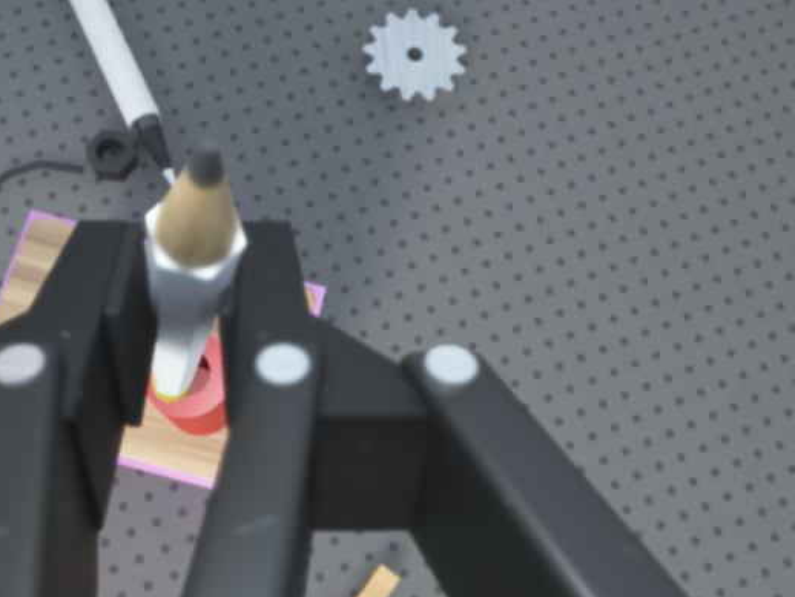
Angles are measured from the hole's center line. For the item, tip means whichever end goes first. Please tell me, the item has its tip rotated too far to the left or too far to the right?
Too far to the left.
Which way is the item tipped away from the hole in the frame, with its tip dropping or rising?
rising
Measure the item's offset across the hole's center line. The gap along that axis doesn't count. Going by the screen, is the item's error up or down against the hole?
The error is down on the screen.
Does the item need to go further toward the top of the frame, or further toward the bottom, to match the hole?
Further toward the top
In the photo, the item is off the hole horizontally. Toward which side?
The left side
